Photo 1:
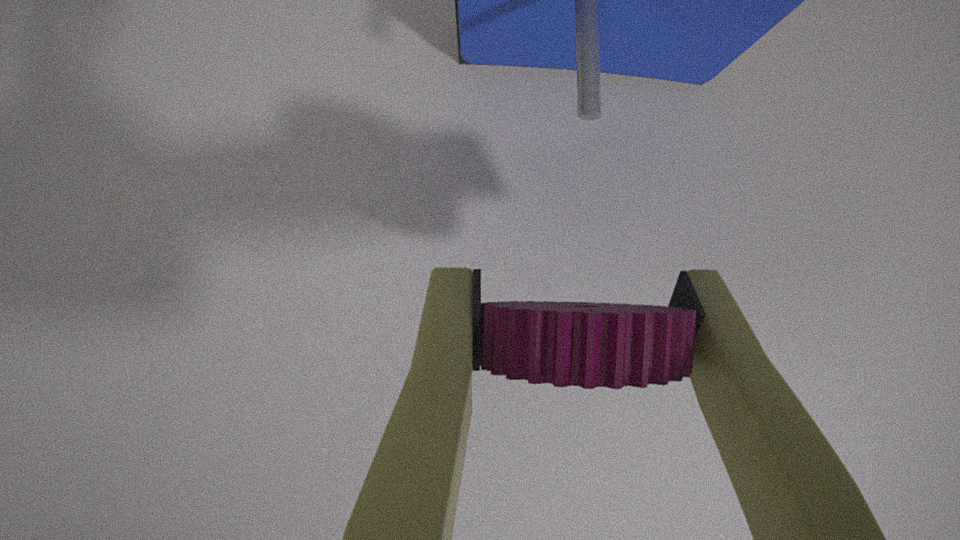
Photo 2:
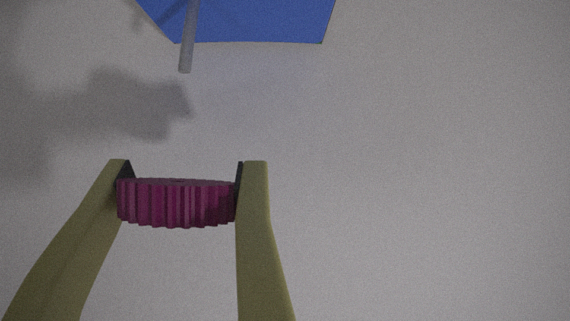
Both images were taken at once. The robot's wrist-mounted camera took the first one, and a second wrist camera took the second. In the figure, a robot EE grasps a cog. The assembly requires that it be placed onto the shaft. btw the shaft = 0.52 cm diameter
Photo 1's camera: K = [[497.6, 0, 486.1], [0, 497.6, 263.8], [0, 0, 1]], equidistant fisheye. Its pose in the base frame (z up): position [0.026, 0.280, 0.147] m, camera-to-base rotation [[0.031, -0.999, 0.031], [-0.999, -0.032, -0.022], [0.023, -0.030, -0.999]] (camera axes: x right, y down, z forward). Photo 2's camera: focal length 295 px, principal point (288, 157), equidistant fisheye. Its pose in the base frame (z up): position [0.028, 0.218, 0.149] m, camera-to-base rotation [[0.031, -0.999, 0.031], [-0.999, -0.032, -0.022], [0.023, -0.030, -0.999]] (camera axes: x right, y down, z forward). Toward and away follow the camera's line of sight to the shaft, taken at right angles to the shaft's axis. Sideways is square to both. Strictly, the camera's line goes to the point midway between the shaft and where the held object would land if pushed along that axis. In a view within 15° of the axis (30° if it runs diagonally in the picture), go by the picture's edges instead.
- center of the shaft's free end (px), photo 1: (589, 117)
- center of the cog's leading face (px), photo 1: (588, 306)
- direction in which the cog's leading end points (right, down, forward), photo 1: [0.03, -1.00, 0.03]
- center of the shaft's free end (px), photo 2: (184, 72)
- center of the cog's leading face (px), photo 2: (177, 181)
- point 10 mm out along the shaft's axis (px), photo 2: (181, 97)
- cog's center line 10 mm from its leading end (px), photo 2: (177, 208)
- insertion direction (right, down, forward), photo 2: [0.03, -1.00, 0.03]
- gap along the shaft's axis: 41 mm
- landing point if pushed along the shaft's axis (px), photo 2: (184, 72)
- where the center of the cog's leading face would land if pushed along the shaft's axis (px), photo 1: (589, 117)
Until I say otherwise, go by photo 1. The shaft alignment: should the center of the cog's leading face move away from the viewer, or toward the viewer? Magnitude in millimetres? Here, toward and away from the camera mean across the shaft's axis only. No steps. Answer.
0 mm
